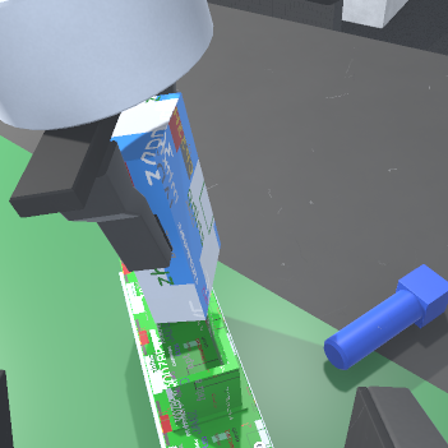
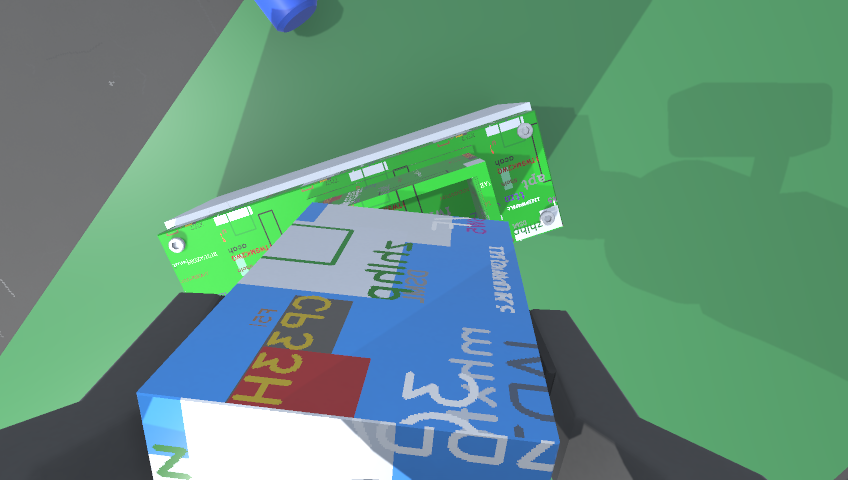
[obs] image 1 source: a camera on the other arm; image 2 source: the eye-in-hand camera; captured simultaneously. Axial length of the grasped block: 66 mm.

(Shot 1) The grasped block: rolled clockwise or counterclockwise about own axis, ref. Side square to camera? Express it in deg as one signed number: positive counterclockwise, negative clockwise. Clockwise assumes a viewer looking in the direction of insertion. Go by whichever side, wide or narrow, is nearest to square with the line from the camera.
-21
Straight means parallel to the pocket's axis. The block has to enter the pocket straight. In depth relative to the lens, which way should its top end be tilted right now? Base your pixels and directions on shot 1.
Toward the lens
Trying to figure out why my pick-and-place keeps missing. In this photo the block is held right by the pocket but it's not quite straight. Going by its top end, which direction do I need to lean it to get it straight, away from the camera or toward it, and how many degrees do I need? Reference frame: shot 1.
Toward the camera, 10°
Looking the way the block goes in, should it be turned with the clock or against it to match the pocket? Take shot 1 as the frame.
Against it
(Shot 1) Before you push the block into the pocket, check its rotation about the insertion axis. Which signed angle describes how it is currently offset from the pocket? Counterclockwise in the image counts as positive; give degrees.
-22°
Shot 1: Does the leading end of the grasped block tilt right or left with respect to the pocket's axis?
right
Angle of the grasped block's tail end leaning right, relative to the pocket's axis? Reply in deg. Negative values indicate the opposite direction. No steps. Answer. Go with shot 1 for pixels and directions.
-6
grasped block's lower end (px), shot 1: (190, 281)
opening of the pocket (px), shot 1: (185, 325)
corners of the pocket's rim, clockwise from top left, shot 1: (146, 290), (197, 277), (228, 363), (171, 380)
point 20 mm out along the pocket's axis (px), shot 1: (179, 295)
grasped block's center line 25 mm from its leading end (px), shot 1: (173, 230)
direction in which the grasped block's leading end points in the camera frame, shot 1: [0.19, 0.72, 0.66]
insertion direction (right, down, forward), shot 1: [0.05, 0.63, 0.78]
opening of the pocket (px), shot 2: (407, 241)
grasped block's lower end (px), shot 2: (406, 249)
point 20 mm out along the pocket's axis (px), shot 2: (410, 260)
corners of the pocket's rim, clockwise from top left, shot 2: (312, 229), (477, 175), (499, 252), (341, 303)
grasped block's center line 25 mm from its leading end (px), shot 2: (392, 302)
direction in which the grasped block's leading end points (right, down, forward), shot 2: [0.08, -0.39, 0.92]
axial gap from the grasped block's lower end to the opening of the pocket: 27.3 mm
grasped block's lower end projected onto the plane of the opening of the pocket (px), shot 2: (403, 224)
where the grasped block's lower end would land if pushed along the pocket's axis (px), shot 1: (197, 322)
